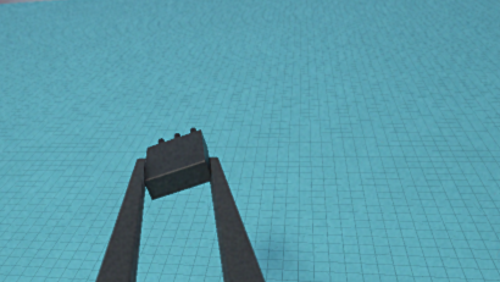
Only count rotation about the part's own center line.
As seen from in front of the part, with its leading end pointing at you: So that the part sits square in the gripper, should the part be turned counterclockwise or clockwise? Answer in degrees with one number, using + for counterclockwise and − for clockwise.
19
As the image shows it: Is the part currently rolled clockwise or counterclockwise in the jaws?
counterclockwise
